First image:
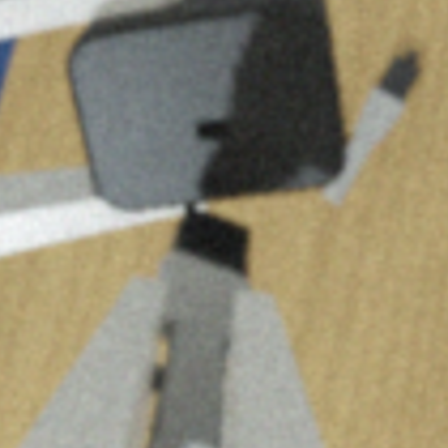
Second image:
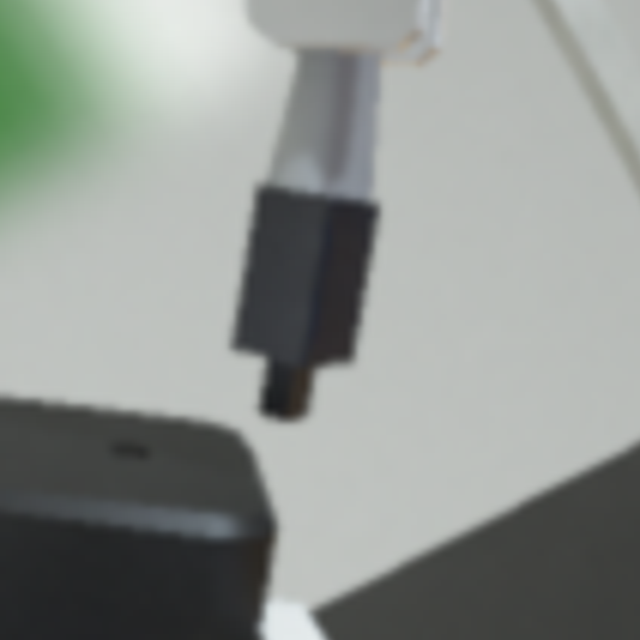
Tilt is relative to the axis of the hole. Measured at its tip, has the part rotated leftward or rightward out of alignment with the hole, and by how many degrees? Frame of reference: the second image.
Leftward, 2°
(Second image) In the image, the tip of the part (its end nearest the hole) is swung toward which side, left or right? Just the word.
left
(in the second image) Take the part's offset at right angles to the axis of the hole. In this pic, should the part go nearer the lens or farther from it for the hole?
Farther
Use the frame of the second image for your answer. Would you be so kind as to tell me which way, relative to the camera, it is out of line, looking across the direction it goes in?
Toward the camera
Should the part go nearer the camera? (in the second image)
No
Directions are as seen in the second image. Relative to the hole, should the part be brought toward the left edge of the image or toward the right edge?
It should be brought toward the left edge.
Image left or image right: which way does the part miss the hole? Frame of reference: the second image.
Image right
